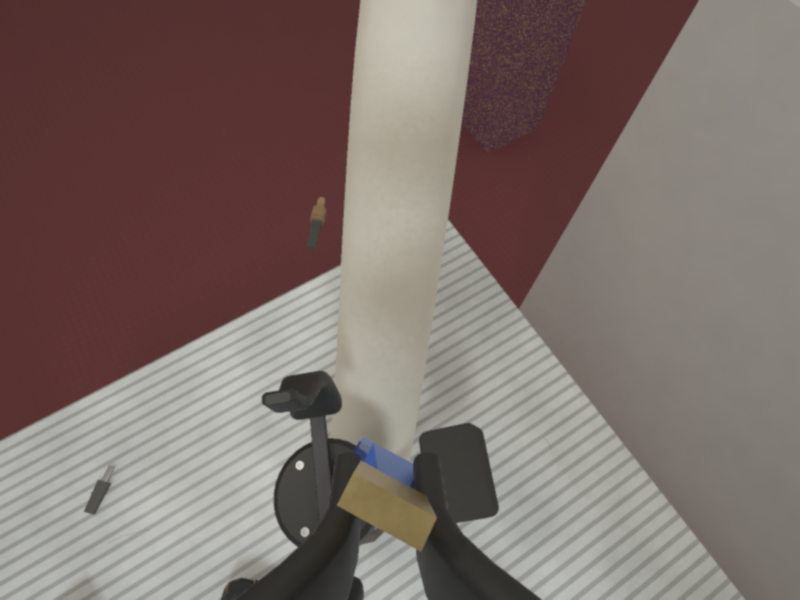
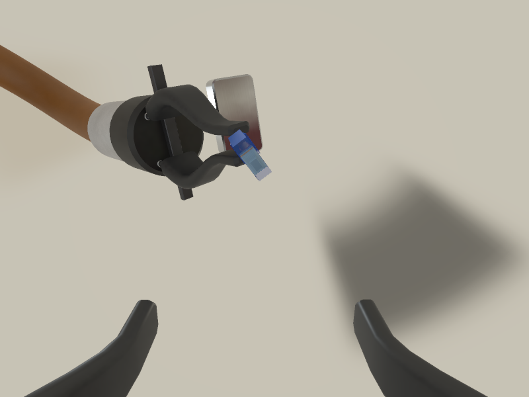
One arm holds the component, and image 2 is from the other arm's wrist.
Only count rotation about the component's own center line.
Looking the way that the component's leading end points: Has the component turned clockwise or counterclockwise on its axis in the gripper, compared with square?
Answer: clockwise
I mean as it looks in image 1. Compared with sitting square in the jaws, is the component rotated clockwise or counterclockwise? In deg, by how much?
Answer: clockwise, 27°
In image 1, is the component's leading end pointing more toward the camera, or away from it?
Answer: away
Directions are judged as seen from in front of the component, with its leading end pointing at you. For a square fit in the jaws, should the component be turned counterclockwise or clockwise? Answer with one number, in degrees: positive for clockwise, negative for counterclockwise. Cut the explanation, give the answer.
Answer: 27
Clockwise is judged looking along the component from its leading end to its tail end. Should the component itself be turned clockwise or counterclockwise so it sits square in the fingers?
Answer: clockwise
